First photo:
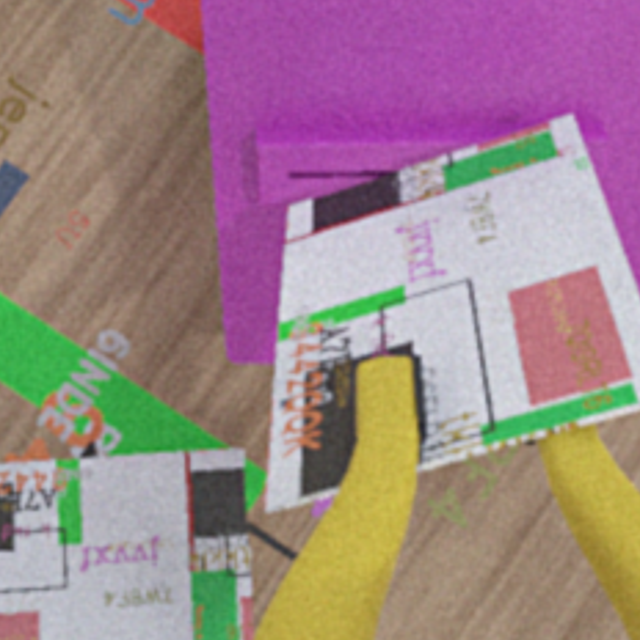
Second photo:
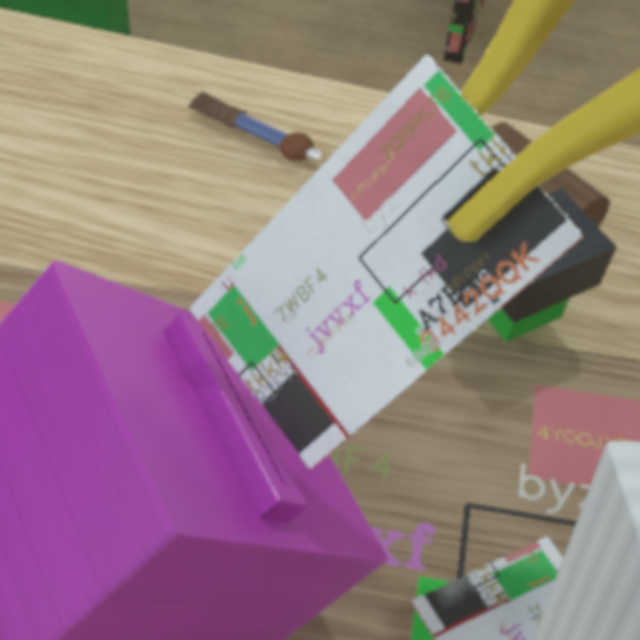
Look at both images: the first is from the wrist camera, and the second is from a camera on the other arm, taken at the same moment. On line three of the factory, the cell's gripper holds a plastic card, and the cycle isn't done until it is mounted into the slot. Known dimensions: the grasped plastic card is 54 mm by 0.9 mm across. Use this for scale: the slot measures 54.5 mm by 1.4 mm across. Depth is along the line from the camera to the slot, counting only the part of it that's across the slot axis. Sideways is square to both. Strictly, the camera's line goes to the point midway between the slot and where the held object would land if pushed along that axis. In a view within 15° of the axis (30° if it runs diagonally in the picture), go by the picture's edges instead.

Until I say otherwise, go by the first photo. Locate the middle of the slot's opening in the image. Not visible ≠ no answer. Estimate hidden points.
[432, 173]
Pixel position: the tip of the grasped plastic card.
[427, 163]
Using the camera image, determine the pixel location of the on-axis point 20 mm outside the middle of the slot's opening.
[442, 228]
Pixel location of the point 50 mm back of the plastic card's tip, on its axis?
[445, 307]
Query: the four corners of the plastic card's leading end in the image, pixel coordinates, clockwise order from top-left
[295, 204], [564, 116], [565, 120], [297, 208]
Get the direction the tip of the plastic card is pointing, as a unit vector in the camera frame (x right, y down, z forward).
[0.00, -0.56, 0.83]
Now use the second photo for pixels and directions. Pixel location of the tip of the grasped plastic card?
[249, 387]
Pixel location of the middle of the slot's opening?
[242, 405]
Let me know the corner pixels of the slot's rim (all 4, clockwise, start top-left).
[203, 334], [206, 335], [284, 482], [281, 481]
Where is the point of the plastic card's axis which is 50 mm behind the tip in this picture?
[385, 256]
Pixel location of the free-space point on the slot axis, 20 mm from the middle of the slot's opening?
[293, 357]
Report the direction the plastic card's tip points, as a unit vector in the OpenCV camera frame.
[-0.63, 0.58, 0.52]
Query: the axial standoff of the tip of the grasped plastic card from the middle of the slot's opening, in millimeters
7.6 mm
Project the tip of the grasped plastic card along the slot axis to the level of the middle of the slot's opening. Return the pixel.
[230, 405]
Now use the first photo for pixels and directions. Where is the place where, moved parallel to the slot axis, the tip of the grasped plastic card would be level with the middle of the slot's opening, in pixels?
[424, 143]
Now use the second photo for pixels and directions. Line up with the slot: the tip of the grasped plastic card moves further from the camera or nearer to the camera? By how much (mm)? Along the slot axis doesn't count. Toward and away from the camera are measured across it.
further, 6.2 mm
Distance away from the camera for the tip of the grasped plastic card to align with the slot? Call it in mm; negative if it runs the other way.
6.2
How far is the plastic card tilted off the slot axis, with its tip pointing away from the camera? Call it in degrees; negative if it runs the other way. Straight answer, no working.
4
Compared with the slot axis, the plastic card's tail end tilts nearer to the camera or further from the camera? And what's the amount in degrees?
nearer, 4 degrees
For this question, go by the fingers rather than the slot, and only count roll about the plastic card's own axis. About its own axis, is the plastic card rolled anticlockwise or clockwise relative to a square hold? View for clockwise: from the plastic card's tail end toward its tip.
anticlockwise
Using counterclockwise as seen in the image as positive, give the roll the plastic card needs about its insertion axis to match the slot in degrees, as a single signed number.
-20
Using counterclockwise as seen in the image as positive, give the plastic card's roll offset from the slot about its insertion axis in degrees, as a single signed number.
20
